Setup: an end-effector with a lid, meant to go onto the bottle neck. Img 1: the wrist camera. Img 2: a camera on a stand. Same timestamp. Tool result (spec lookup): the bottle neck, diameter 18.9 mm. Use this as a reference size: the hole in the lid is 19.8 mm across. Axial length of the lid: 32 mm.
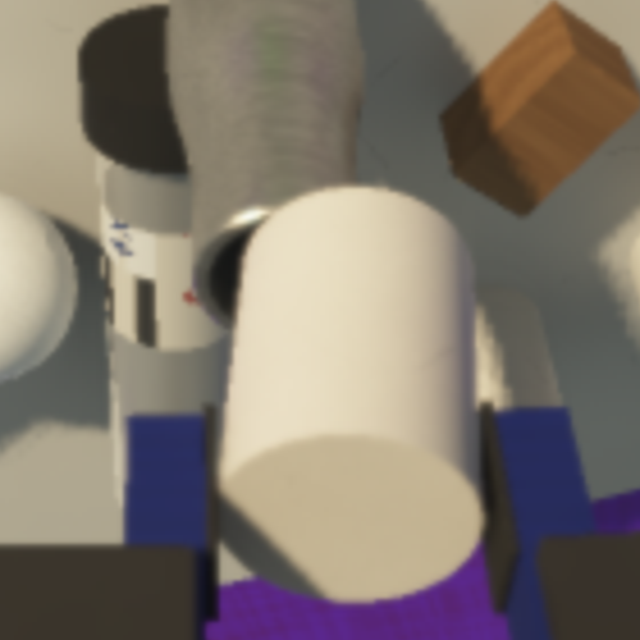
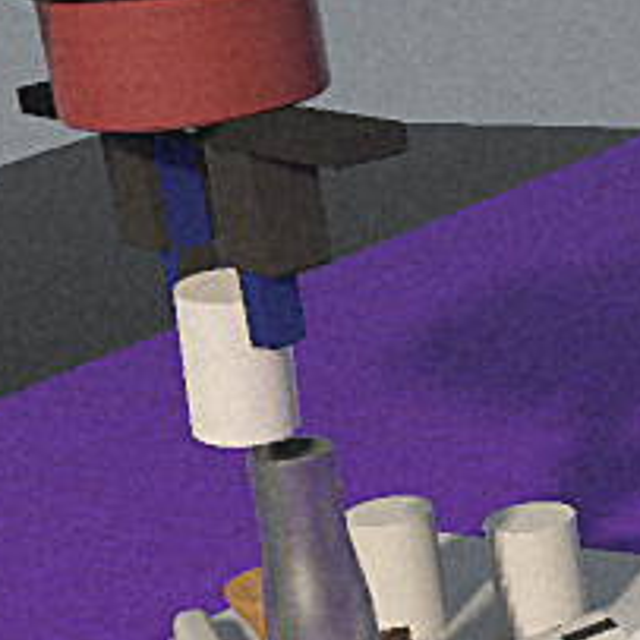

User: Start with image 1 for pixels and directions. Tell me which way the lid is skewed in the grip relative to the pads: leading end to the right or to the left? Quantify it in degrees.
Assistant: 6.4° right
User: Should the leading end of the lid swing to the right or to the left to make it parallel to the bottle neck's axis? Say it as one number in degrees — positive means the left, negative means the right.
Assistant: +6.4
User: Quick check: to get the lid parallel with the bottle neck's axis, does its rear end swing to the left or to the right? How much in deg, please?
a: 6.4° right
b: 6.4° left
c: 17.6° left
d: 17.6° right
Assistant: a
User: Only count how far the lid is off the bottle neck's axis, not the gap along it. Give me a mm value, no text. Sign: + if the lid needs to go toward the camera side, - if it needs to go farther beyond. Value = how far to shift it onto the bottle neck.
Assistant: -4.2
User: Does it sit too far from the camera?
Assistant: No.
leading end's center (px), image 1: [358, 275]
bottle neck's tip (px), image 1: [281, 279]
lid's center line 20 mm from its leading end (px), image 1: [352, 422]
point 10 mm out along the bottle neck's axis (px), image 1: [286, 346]
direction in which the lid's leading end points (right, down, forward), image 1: [0.11, -0.63, 0.77]
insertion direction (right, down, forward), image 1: [0.00, -0.63, 0.78]
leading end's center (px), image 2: [246, 427]
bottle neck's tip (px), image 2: [288, 449]
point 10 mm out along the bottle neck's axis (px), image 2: [280, 404]
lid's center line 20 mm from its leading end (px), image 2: [236, 339]
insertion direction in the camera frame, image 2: [0.10, 0.90, 0.41]
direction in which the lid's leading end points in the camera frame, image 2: [0.02, 0.87, 0.49]
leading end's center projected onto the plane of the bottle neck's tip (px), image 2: [251, 450]
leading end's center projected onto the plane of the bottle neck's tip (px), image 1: [354, 241]
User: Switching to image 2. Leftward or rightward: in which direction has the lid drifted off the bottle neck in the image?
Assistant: Leftward
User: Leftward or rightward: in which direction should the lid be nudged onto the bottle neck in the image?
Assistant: Rightward
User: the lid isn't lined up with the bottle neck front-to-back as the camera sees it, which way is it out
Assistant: back, away from the camera
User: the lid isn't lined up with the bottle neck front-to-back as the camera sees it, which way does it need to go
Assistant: forward, toward the camera
